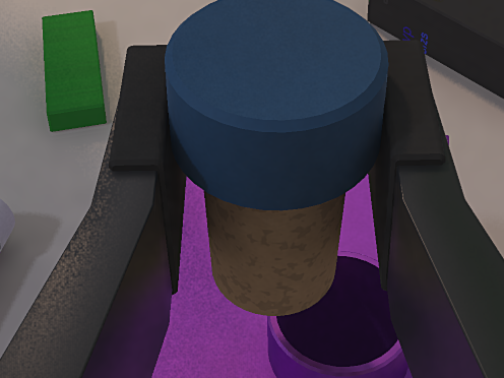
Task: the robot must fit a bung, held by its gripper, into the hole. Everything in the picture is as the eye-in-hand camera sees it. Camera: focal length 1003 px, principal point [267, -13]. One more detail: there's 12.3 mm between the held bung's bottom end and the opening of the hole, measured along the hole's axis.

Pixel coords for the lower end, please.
[273, 263]
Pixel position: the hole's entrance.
[340, 308]
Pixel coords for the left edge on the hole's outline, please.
[275, 306]
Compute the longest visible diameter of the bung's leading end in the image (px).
124 px
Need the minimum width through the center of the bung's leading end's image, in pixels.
99 px
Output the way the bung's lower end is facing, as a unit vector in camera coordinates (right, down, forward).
[-0.01, 0.82, 0.57]
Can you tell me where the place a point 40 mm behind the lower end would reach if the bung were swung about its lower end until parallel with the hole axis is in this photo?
[270, 63]
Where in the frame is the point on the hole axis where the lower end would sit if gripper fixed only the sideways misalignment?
[342, 258]
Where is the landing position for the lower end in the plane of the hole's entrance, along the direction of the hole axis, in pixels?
[274, 313]
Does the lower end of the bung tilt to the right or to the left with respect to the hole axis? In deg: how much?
left, 1°
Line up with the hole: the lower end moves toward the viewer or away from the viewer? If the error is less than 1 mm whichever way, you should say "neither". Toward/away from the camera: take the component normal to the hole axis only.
away
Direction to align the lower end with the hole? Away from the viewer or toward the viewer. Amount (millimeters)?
away, 1.3 mm
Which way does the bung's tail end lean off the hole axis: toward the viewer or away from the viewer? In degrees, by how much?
away, 2°
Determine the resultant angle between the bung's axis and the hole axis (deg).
2°
